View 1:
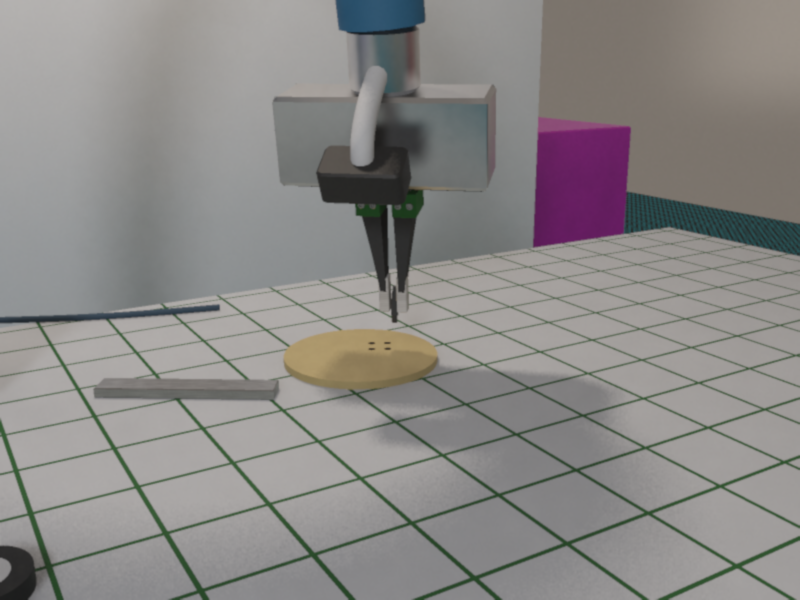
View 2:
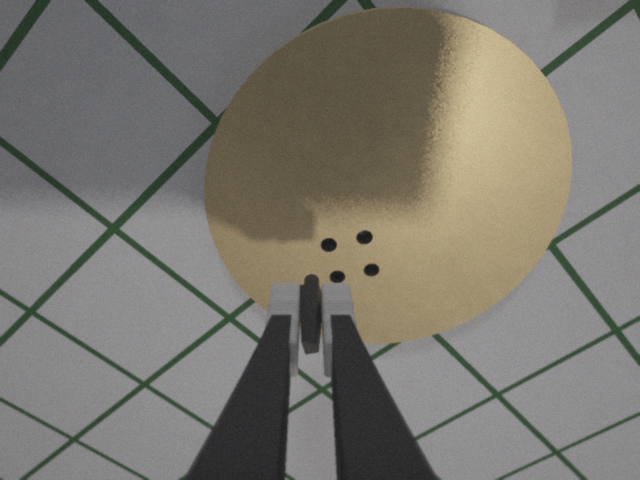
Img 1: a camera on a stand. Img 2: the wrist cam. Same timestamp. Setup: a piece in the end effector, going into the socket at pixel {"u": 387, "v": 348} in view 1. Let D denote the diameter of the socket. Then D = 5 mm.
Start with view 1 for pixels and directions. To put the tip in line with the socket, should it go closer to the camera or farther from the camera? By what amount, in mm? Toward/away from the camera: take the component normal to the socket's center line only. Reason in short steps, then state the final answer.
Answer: View 1: tip at (394, 322), socket at (387, 348)
View 2: tip at (311, 280), socket at (328, 245)
Let g be the gap along the axis, d the offset away from view 1's camera, and s the offset to the right in view 1
s ≈ 5.2 mm
In view 1 it looks 19.5 mm out along the axis: 0.94 g + 0.34 d = 19.5
In view 2 it looks 9.7 mm out along the axis: 0.51 g + 0.85 d + 0.12 s = 9.7
Solving: g = 21.6 mm, d = -2.3 mm
So: farther, 2.3 mm
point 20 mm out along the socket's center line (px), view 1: (387, 323)
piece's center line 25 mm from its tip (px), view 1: (394, 289)
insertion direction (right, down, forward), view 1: [0.00, 0.96, 0.28]
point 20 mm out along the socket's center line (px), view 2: (331, 280)
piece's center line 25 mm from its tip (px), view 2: (310, 340)
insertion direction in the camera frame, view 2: [0.00, -0.50, 0.87]
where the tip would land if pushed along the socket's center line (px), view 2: (311, 241)
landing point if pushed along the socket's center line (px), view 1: (394, 349)

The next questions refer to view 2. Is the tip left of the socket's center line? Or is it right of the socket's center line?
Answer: left
